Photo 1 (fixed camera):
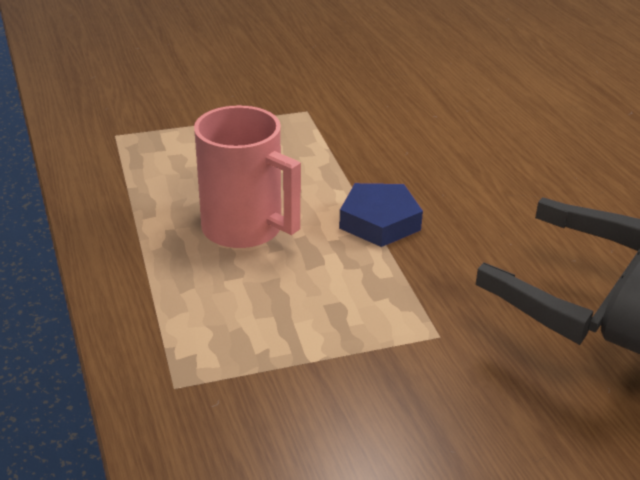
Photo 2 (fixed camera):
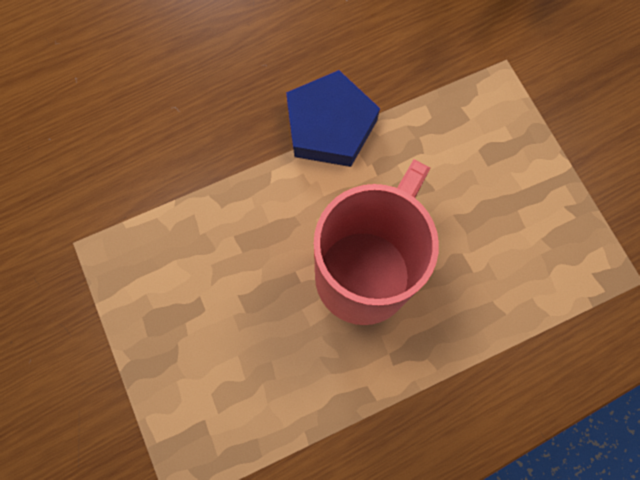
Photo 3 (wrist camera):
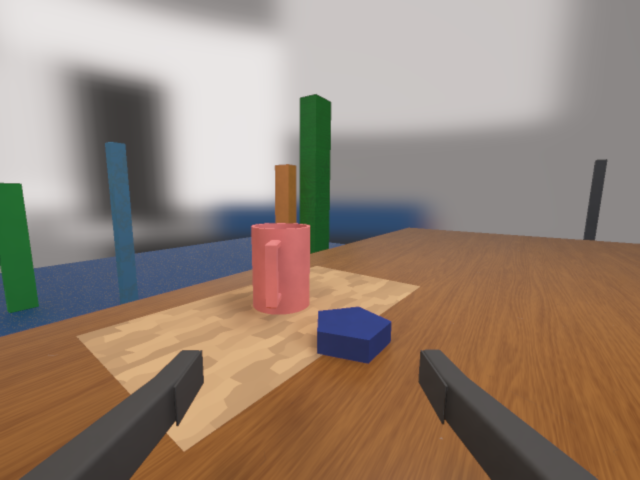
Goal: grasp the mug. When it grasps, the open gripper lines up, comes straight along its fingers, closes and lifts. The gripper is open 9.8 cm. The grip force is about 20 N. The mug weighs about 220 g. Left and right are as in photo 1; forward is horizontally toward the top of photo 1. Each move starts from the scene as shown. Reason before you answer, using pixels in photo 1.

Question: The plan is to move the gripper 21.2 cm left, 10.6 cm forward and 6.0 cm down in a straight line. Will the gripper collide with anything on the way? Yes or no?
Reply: Path of the gripper's tip: [510, 239] to [248, 220]
Height above the table: 6.1 cm to 0.1 cm
After 10.8 cm, the body of the gripper hits the table at [530, 324].
Answer: Yes

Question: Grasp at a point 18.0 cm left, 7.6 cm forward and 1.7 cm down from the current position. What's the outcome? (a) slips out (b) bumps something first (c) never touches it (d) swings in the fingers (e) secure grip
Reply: Open fingertips: [246, 227] and [314, 175]
Their height above the table: 4.4 cm
Way in: clear.
The fingers overlap it by 1.8 cm from their tips.
Width at the pads: 1.1 cm
Once gripped, the pads press on it head-on.
Weight: about 220 g
Center of mass: [245, 185]
The pads can hold that.
Answer: e

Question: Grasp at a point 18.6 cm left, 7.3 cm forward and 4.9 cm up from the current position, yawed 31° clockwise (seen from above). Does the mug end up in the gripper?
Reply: Open fingertips: [216, 144] and [329, 121]
Their height above the table: 11.1 cm
Way in: clear.
Between the pads: nothing. They close 1.4 cm to the side of it.
Answer: No

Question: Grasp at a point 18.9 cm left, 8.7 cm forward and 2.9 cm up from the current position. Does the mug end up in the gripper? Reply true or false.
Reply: Open fingertips: [234, 170] and [305, 122]
Their height above the table: 9.1 cm
Way in: clear.
The fingers overlap it by 3.2 cm from their tips.
Width at the pads: 1.1 cm
Once gripped, the pads press on it head-on.
Weight: about 220 g
Center of mass: [245, 185]
The pads can hold that.
Answer: true

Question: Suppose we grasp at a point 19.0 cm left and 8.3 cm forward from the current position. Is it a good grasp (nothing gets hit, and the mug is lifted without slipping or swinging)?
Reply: Open fingertips: [233, 204] and [303, 154]
Their height above the table: 6.1 cm
Way in: clear.
The fingers overlap it by 3.0 cm from their tips.
Width at the pads: 1.1 cm
Once gripped, the pads press on it head-on.
Weight: about 220 g
Center of mass: [245, 185]
The pads can hold that.
Answer: Yes.
